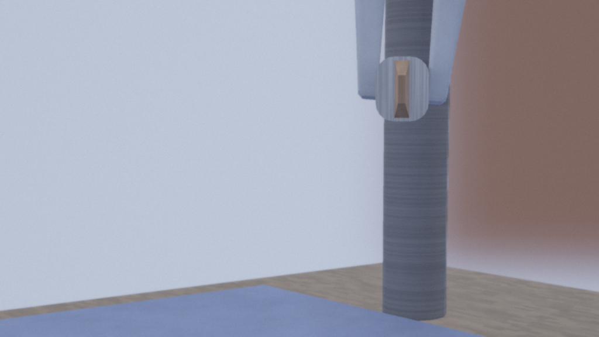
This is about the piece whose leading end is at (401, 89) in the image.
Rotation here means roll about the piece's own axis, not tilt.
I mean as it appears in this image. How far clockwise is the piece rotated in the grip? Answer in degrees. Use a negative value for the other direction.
-4
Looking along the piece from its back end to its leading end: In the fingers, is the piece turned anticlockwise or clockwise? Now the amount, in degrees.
clockwise, 4°
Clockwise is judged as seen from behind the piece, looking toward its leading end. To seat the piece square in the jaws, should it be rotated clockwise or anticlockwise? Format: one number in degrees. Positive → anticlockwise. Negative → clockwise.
4
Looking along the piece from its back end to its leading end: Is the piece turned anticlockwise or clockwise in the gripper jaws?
clockwise
